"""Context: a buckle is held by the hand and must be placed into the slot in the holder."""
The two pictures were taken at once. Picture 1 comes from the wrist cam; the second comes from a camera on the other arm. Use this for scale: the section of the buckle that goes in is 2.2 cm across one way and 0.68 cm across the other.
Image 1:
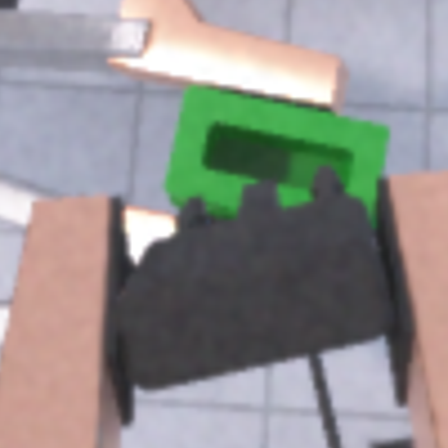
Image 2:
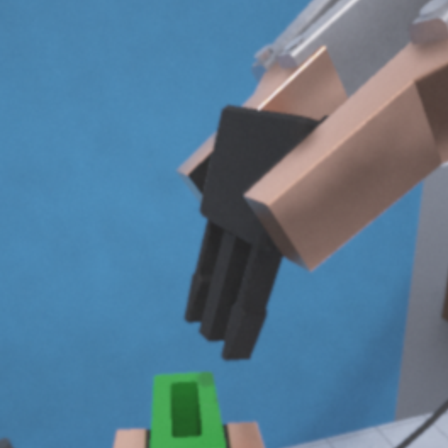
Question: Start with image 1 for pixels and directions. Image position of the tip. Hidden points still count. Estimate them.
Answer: (265, 205)
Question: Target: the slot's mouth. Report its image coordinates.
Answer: (277, 159)
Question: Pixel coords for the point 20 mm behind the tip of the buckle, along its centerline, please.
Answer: (260, 244)
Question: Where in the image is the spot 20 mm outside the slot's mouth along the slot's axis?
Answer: (279, 148)
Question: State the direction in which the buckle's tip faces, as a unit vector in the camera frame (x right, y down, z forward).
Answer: [0.03, -0.02, 1.00]
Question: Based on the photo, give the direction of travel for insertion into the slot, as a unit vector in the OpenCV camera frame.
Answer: [0.00, 0.24, 0.97]
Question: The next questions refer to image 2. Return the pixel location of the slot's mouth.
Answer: (185, 407)
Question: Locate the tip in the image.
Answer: (215, 337)
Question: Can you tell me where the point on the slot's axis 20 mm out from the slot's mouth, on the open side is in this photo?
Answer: (181, 337)
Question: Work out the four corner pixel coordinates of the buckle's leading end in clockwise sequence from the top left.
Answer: (183, 318), (206, 318), (251, 359), (225, 361)
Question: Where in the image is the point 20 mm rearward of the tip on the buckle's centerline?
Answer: (238, 254)
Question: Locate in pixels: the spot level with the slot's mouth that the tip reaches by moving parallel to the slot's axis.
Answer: (216, 405)
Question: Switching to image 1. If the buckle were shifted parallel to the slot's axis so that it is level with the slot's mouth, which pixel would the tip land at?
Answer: (265, 209)
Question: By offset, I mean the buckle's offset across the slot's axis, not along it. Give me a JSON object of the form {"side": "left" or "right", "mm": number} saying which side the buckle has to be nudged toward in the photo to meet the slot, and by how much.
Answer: {"side": "right", "mm": 1.9}
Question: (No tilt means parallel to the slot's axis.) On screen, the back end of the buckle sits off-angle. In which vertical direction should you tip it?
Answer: Up
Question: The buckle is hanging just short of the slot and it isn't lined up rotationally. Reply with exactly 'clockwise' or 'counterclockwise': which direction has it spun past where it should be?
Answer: counterclockwise
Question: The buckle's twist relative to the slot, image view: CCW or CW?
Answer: CCW
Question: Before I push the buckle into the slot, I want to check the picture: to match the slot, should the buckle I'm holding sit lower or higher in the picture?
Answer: higher
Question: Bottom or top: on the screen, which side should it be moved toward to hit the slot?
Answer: top
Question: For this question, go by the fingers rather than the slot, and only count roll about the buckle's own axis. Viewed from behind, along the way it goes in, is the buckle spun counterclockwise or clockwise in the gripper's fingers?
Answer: counterclockwise
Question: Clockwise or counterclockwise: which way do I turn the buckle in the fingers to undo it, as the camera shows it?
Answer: clockwise
